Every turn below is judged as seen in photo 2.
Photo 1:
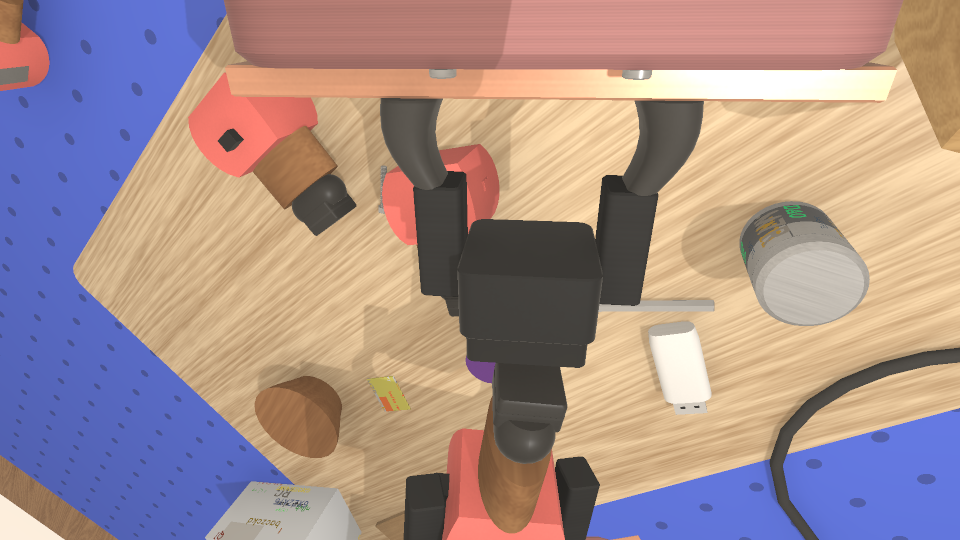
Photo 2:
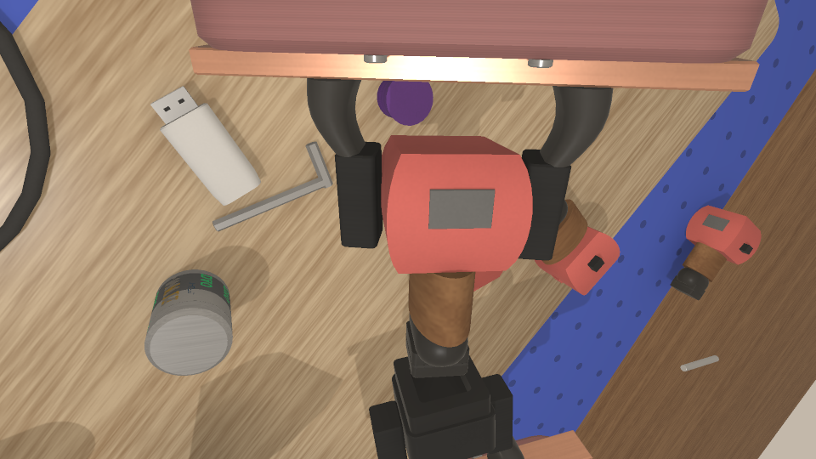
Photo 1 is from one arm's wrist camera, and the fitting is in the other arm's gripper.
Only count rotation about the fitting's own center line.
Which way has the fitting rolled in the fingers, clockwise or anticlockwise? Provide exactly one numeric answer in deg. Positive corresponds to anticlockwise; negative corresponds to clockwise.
+13
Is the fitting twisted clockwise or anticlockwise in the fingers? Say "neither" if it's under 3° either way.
anticlockwise
